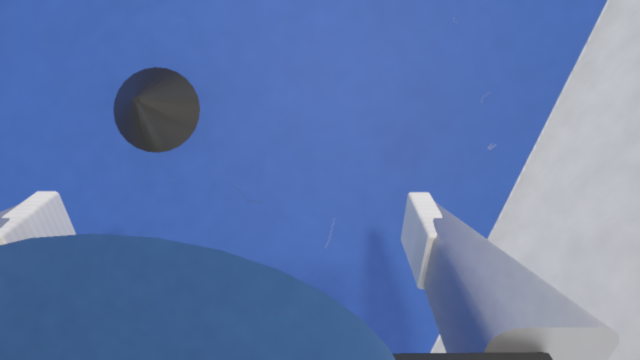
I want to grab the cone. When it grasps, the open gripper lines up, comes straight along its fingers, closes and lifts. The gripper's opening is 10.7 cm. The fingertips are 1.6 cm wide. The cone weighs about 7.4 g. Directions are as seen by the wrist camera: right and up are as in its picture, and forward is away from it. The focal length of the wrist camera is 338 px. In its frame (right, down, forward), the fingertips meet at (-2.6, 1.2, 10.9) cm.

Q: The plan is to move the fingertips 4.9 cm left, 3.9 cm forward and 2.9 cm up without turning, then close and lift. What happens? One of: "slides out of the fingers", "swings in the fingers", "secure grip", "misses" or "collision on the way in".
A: misses

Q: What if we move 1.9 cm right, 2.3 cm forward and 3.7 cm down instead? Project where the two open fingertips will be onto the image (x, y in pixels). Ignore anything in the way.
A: (162, 304) and (436, 303)

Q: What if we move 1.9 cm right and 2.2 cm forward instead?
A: (161, 210) and (439, 210)
